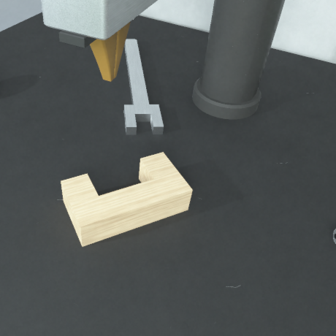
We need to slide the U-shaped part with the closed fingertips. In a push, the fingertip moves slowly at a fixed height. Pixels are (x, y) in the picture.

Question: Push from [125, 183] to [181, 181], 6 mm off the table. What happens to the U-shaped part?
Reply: It slides, and turns clockwise by about 35° (seen from above).
